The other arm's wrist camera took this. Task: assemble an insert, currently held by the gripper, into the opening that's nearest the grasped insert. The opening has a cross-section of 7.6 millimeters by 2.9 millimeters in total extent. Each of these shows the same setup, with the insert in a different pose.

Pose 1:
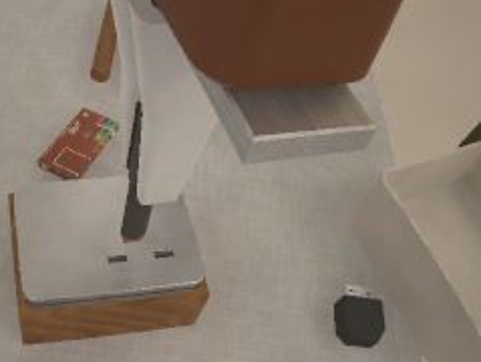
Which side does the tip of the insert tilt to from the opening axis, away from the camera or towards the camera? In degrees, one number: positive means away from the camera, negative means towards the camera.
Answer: 0.0

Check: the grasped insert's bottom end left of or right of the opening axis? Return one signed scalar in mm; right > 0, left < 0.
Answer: 3.8

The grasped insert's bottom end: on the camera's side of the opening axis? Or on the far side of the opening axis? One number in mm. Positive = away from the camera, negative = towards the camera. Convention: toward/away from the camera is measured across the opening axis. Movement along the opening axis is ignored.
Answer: -3.1

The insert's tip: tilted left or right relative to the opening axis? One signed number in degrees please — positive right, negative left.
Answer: 0.0

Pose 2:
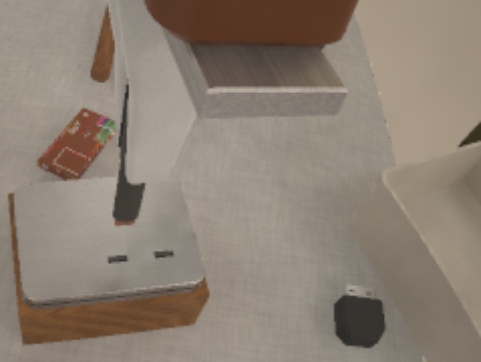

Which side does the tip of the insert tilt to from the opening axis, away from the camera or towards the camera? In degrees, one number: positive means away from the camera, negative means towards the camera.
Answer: 0.0

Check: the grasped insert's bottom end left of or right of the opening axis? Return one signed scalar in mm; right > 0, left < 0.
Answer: 0.0

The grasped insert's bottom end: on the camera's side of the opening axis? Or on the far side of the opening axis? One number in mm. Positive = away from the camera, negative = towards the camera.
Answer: 0.0

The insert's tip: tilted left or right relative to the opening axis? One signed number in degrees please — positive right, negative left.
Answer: 0.0

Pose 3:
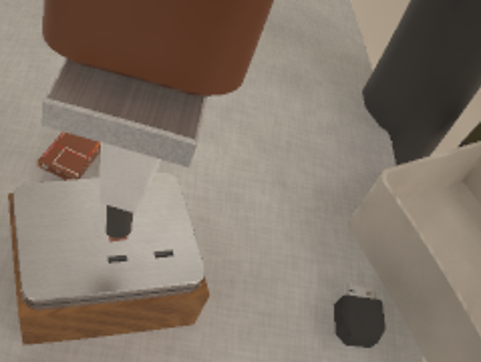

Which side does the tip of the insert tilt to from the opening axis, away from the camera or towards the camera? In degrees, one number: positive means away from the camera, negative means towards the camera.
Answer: 1.0

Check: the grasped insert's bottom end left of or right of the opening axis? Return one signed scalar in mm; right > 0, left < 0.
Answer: -1.2

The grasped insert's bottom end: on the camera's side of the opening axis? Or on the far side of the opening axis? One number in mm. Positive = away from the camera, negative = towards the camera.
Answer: -1.1

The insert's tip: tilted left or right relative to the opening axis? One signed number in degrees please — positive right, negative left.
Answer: 2.9
